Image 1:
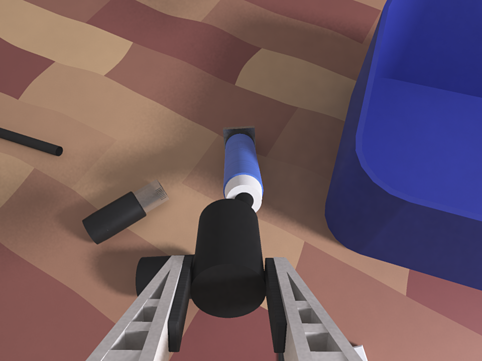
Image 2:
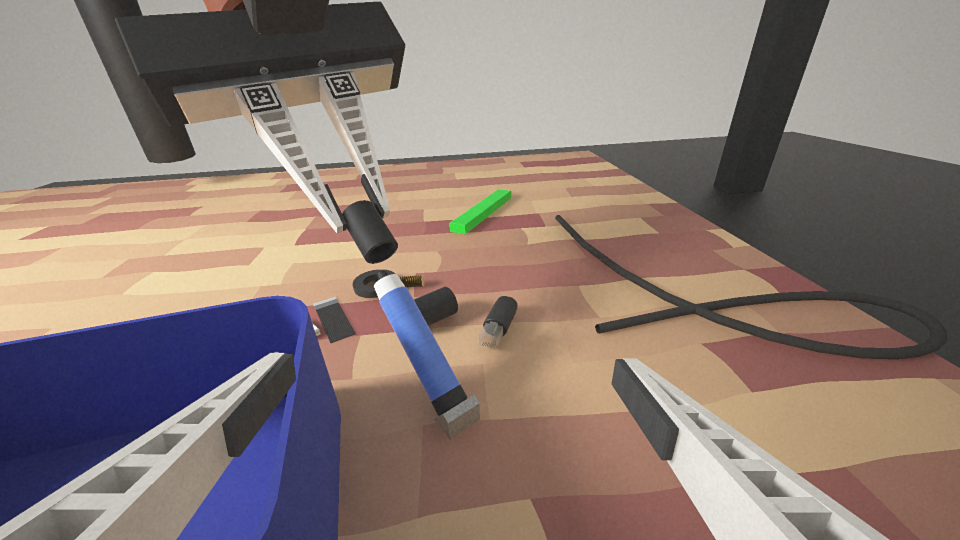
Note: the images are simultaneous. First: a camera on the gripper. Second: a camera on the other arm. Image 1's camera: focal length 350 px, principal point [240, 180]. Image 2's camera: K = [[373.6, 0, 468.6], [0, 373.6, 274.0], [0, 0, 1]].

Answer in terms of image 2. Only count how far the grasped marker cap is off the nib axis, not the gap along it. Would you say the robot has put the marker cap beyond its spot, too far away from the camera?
Yes
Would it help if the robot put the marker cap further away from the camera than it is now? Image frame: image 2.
No
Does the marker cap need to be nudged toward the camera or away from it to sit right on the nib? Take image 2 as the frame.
Toward it
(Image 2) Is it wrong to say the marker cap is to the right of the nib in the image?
No
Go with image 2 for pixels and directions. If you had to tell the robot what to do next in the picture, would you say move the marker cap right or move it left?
I'd say move it left.
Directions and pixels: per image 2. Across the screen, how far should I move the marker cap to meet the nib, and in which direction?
5.8 mm to the left
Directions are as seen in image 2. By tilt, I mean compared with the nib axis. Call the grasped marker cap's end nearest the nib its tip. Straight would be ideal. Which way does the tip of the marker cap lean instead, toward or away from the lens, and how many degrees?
Toward the lens, 6°
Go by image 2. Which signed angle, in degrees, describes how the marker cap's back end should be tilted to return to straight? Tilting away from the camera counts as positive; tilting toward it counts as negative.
-6°
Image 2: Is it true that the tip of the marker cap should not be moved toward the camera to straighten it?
Yes
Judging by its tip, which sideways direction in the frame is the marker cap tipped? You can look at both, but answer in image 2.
Right
